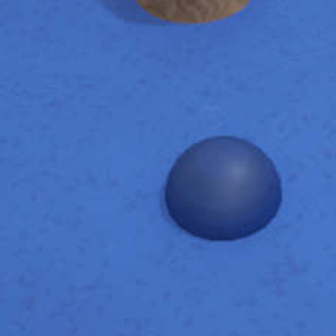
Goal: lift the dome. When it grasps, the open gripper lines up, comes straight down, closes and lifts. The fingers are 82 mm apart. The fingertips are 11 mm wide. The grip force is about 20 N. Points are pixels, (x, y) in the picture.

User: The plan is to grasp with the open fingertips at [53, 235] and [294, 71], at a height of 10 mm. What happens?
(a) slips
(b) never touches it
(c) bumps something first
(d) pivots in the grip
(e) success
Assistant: a
